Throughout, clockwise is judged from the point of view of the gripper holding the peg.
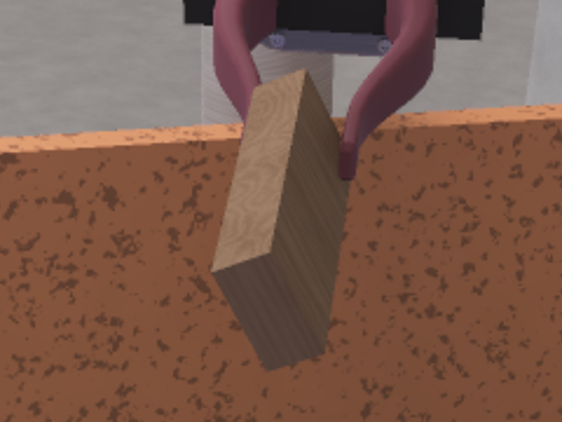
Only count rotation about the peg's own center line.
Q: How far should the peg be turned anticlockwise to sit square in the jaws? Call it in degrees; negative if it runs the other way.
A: 26.2

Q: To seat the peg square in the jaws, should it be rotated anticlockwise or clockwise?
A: Anticlockwise
